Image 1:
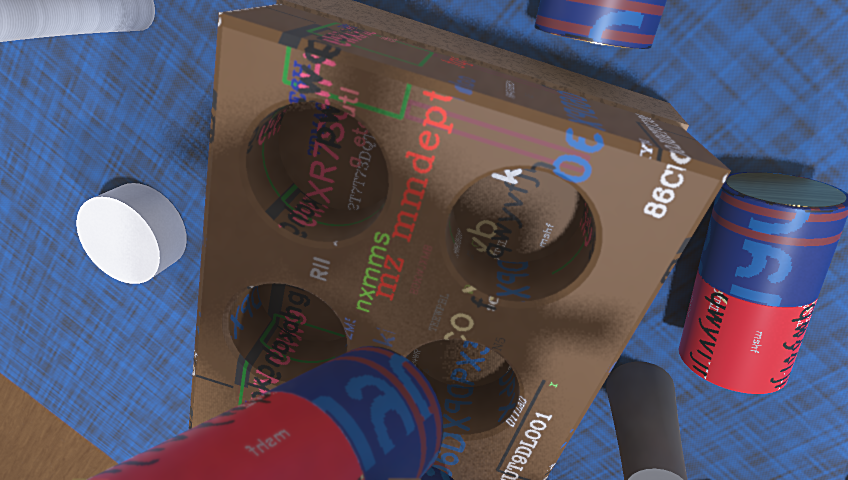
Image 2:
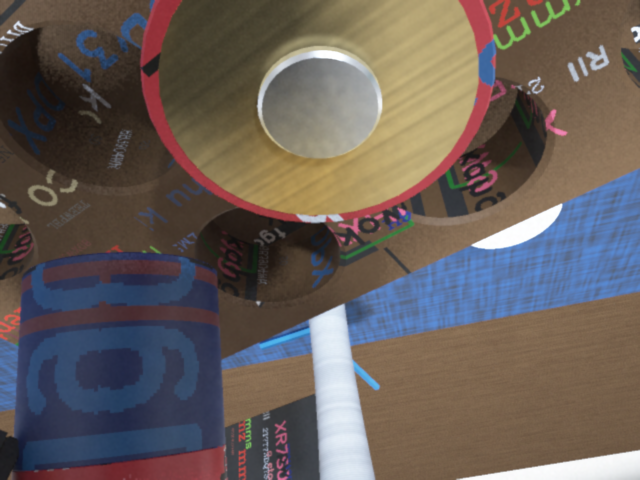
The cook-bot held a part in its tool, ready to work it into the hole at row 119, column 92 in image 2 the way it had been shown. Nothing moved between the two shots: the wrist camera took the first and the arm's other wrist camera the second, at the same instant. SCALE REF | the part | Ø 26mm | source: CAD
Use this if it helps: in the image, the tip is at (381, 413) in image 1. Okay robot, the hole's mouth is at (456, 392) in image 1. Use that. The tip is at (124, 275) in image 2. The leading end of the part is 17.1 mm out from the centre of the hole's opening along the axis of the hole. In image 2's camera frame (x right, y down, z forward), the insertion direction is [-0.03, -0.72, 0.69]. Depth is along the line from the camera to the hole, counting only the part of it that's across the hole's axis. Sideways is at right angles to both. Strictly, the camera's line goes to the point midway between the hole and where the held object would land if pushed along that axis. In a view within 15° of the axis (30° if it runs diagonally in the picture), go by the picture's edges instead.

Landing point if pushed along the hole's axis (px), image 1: (398, 354)
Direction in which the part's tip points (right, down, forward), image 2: [-0.10, -0.95, 0.28]
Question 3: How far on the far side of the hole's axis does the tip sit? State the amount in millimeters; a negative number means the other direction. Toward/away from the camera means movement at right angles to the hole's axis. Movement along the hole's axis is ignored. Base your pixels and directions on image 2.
11.1
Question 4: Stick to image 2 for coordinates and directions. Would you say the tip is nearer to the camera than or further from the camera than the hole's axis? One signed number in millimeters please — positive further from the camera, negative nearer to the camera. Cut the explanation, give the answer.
11.1
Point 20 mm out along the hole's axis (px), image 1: (447, 468)
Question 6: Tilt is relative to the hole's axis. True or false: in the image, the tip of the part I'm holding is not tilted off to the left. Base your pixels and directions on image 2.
False
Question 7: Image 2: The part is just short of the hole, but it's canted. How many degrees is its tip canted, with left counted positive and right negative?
+16°
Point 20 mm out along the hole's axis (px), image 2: (50, 214)
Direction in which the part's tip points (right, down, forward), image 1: [0.47, -0.11, 0.88]
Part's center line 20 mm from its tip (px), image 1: (312, 464)
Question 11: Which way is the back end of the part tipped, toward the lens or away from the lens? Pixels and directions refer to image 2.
Away from the lens
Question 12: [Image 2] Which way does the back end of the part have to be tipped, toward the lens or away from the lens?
Toward the lens
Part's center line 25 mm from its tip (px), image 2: (125, 461)
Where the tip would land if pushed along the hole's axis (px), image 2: (146, 196)
